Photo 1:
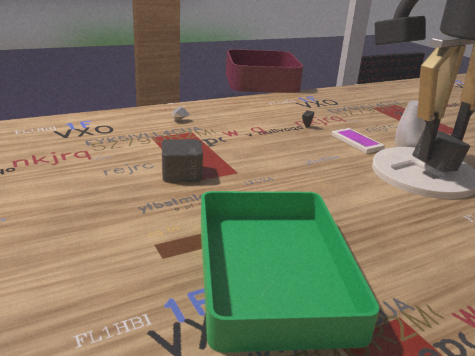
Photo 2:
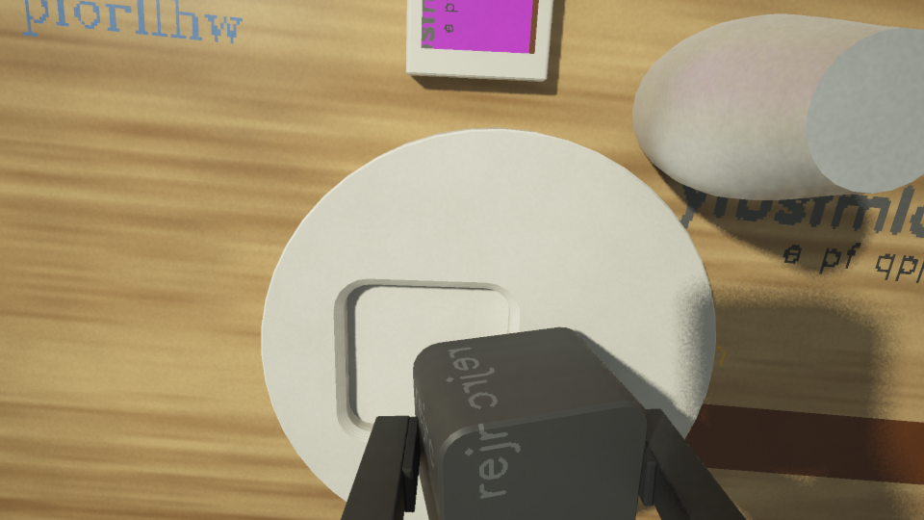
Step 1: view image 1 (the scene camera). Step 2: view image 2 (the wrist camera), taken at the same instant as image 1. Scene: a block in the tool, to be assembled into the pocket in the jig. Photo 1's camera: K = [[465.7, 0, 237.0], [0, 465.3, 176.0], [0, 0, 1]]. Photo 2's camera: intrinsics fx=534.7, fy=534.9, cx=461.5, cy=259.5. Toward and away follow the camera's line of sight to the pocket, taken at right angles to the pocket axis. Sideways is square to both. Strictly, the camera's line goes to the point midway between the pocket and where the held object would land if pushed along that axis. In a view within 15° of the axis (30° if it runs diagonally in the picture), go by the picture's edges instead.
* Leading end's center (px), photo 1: [434, 162]
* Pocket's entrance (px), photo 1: [417, 170]
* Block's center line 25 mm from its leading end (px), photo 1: [445, 140]
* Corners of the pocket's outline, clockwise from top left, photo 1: [390, 166], [414, 159], [445, 174], [420, 182]
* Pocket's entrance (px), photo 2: [425, 366]
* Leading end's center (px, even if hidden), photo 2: [498, 407]
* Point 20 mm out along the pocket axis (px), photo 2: [420, 413]
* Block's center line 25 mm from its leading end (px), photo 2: [538, 489]
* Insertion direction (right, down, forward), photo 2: [-0.01, -0.28, 0.96]
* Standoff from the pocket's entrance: 8 mm
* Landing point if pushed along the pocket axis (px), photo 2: [495, 390]
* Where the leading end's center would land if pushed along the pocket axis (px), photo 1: [432, 169]
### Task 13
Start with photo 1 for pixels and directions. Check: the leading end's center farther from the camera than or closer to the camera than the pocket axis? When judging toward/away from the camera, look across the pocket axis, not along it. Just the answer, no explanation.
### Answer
Farther
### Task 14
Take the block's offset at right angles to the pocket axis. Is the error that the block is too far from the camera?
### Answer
Yes
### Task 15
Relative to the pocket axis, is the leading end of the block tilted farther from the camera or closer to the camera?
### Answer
Closer
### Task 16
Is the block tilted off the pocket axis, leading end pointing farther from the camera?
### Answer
No
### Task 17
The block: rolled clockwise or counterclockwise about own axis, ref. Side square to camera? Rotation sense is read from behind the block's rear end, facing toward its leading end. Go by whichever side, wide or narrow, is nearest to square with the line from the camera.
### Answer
Clockwise
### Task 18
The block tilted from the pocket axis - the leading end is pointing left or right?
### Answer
Left
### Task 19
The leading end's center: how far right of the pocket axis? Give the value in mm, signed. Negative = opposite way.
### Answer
14
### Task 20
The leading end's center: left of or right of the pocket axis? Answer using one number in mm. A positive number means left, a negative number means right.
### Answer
-14
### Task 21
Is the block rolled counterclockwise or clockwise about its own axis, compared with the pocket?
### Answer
Counterclockwise
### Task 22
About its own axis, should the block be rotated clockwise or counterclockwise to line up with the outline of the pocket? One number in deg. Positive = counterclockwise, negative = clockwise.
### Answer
-4
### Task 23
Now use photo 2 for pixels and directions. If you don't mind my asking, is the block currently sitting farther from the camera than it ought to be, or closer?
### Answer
farther
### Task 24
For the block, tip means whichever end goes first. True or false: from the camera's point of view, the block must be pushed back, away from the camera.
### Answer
False
